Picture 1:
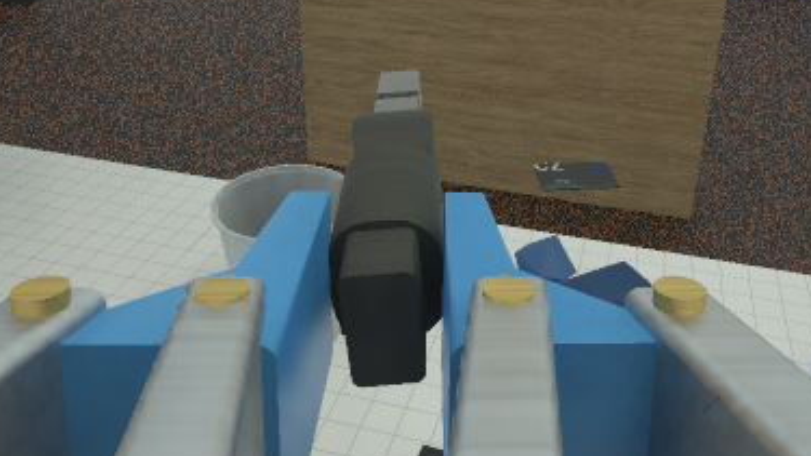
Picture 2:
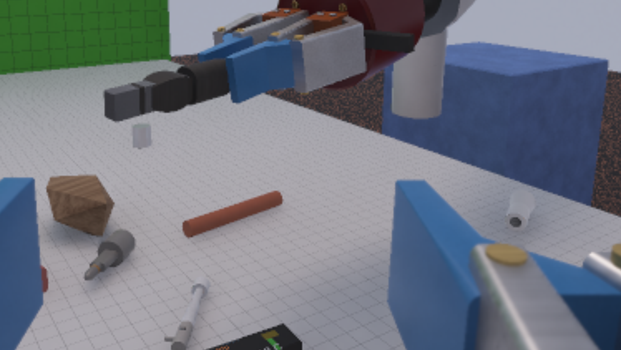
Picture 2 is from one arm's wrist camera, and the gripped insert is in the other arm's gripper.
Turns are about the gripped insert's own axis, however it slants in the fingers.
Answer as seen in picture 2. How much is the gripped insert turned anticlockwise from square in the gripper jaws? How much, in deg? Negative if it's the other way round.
-5.5
